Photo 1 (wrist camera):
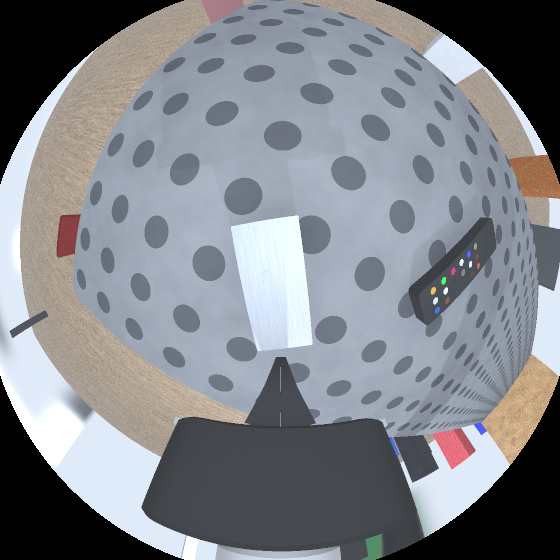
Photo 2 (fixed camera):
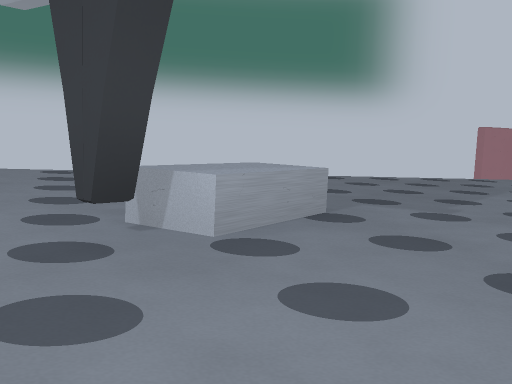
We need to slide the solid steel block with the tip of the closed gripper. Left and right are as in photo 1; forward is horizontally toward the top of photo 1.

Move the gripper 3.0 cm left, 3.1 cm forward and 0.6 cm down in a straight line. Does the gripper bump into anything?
Yes.
